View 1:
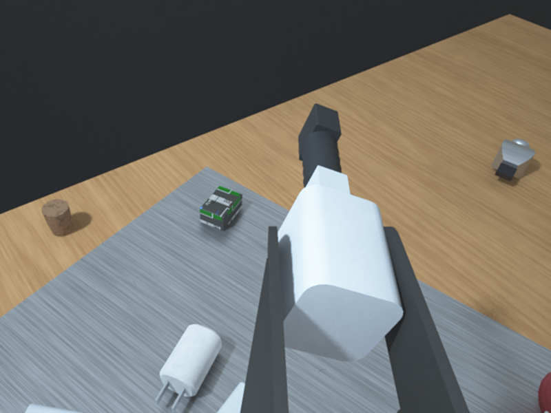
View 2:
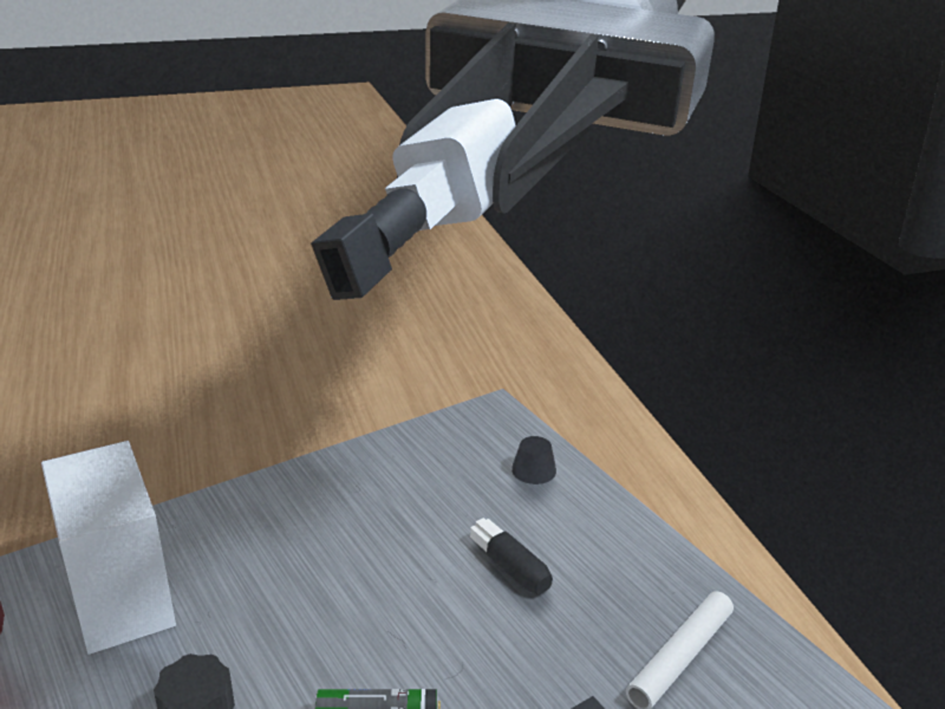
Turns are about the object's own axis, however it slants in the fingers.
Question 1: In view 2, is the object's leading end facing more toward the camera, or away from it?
toward

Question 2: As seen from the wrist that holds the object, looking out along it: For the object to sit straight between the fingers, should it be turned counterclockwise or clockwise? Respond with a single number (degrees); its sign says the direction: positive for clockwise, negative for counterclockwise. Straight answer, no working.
-20

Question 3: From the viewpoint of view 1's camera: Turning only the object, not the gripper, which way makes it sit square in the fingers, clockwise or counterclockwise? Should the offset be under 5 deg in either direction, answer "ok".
counterclockwise

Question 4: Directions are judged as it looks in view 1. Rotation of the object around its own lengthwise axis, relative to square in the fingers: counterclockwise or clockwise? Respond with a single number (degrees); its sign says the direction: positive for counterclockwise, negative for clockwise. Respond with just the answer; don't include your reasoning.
-20

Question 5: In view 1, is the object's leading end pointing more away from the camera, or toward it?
away
